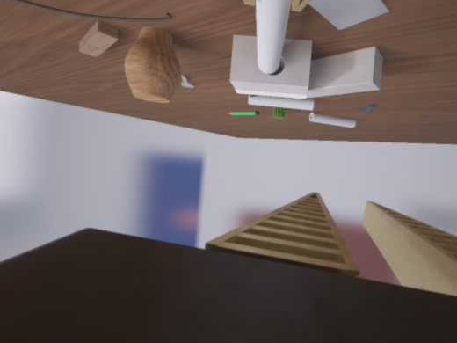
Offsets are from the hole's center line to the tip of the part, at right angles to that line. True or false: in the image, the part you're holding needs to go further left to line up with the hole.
False
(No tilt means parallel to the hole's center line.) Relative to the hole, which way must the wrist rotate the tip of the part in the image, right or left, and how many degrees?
Right, 6 degrees
